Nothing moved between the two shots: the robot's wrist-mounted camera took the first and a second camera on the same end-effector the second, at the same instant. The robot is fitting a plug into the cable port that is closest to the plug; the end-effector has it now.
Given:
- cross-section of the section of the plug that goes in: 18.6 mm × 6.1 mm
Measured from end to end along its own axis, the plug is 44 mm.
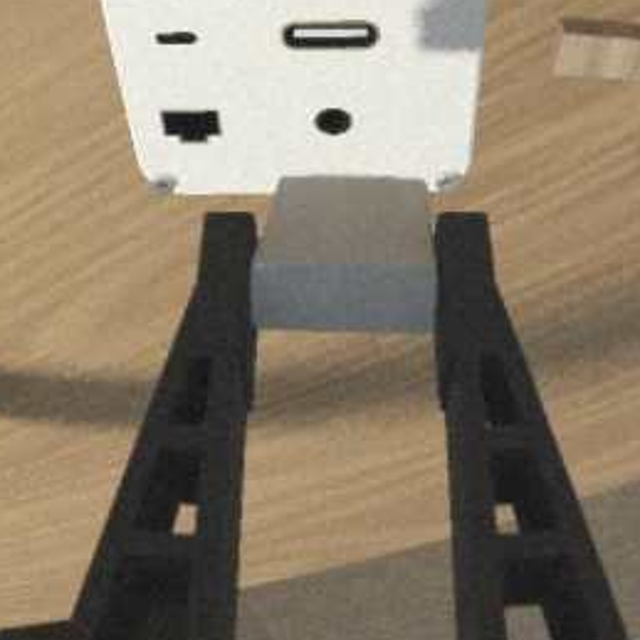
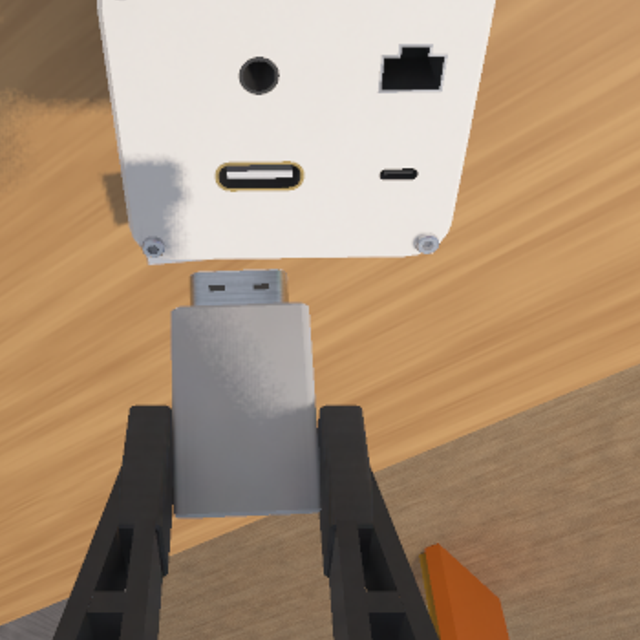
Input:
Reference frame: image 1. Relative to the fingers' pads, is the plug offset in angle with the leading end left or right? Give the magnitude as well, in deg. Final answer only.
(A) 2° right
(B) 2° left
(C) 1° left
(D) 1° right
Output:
A
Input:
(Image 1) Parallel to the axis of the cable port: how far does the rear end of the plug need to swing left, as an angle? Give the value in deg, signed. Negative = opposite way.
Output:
-3
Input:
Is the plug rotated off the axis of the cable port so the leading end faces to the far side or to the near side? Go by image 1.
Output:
far side
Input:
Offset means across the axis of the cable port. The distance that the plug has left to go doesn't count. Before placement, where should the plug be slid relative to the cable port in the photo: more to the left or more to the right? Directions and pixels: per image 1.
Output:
It should be slid more to the left.
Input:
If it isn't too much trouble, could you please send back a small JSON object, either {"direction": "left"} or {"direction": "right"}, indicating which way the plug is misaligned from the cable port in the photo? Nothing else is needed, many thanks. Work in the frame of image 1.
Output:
{"direction": "right"}
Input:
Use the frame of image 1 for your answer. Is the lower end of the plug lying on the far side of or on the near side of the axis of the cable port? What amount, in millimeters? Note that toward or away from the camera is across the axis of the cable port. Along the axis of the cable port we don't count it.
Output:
3.4 mm to the far side
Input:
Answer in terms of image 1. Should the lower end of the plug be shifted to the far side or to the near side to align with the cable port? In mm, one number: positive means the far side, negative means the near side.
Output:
-3.4
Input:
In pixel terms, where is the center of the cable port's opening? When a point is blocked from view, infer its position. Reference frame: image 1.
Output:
(330, 35)
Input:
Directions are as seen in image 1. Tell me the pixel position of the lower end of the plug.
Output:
(353, 189)
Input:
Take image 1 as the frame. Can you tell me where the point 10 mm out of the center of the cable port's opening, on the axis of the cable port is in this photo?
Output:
(329, 67)
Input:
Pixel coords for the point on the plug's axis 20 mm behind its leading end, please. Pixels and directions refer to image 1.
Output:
(349, 232)
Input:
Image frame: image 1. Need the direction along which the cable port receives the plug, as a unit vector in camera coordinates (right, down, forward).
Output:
[0.00, -0.69, 0.72]
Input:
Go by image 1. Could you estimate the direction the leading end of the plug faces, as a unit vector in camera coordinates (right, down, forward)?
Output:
[0.04, -0.26, 0.97]
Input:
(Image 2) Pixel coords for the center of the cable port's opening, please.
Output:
(259, 176)
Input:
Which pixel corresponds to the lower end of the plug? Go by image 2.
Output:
(238, 275)
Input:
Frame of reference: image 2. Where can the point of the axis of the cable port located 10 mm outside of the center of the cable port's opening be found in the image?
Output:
(260, 202)
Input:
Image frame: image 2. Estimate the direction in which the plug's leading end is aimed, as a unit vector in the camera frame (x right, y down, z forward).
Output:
[-0.04, -0.95, 0.31]
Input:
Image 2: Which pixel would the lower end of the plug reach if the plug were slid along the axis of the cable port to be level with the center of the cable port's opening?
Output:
(239, 163)
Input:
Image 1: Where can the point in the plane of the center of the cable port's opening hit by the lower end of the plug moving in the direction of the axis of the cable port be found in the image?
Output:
(352, 48)
